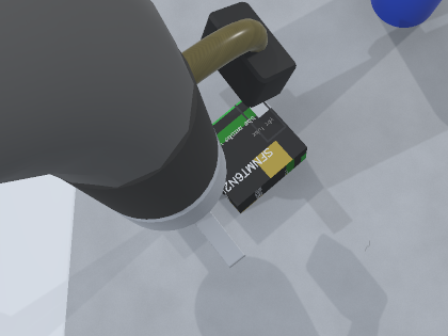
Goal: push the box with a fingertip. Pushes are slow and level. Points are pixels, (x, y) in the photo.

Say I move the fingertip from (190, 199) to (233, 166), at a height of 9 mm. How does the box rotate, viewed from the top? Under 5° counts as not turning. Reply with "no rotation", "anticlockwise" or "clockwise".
no rotation

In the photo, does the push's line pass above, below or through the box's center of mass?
Through it

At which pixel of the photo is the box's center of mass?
(247, 152)
